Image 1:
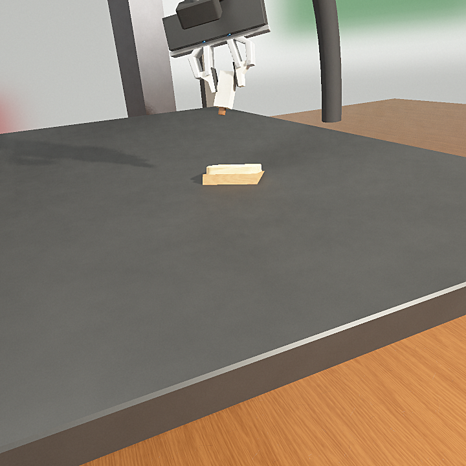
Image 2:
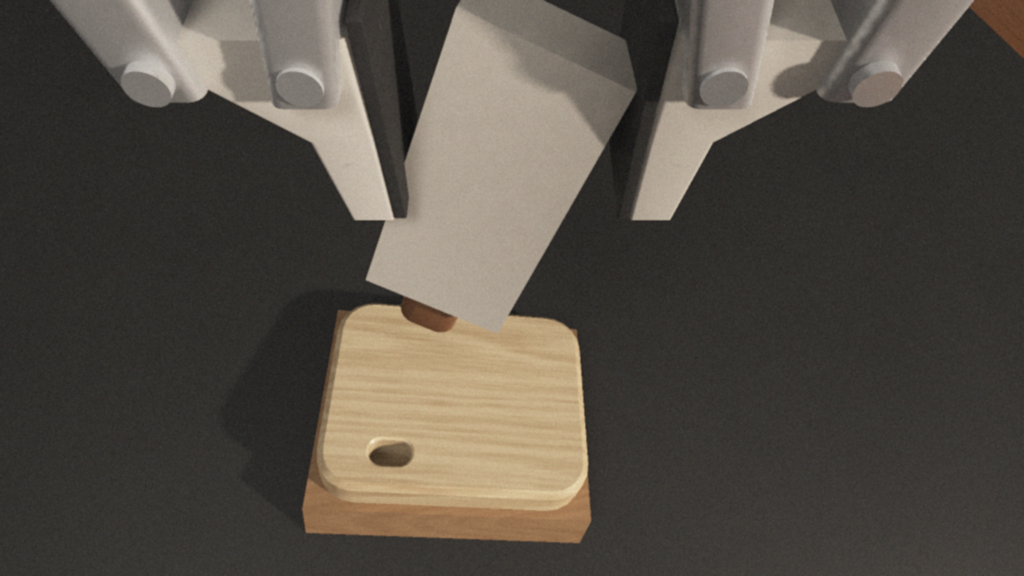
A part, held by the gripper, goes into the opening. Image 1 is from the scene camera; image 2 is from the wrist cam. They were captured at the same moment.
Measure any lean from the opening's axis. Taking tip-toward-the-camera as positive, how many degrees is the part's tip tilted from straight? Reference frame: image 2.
5 degrees
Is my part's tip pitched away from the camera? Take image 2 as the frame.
No.
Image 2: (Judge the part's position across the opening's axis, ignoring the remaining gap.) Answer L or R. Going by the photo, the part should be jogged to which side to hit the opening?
L
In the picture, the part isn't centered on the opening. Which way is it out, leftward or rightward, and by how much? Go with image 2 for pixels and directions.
Rightward, 5.8 mm
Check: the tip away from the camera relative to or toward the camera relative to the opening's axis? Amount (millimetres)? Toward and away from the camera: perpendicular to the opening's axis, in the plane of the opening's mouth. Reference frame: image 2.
Toward, 1.9 mm
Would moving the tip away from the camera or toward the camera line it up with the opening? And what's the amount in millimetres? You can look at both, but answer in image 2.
Away, 1.9 mm
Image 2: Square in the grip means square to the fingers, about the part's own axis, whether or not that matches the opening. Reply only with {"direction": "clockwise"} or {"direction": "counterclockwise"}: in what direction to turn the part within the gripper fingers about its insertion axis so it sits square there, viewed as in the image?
{"direction": "counterclockwise"}
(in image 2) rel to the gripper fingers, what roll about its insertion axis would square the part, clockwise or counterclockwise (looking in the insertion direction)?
counterclockwise
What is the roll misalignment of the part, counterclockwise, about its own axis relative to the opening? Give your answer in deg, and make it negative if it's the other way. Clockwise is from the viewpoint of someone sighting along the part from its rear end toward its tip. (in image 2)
-14
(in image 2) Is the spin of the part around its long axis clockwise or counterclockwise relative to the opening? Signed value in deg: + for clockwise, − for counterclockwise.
14
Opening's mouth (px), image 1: [219, 166]
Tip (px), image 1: [221, 114]
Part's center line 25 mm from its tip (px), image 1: [224, 95]
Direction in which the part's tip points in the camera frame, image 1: [-0.19, 0.97, 0.15]
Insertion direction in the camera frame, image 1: [0.03, 0.98, 0.20]
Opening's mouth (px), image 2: [390, 451]
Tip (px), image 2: [427, 315]
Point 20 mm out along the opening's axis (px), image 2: [391, 419]
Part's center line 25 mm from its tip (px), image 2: [472, 215]
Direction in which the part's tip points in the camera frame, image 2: [-0.36, 0.62, 0.70]
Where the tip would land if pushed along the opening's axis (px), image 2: [412, 459]
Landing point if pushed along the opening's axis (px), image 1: [223, 165]
